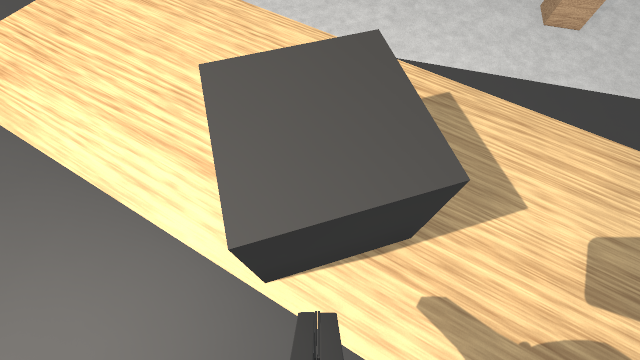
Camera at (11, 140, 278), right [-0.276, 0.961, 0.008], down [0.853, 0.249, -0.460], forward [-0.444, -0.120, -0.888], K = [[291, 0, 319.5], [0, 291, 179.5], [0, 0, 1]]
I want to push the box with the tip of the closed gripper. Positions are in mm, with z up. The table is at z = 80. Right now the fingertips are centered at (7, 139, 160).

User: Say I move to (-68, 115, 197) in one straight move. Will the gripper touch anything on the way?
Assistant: No.

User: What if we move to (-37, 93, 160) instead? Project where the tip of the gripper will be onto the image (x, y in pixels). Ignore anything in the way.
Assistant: (247, 183)

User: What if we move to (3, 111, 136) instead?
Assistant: (261, 293)

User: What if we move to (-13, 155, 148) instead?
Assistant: (366, 280)

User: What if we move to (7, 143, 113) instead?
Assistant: (325, 324)

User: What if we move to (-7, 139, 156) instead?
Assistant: (327, 280)
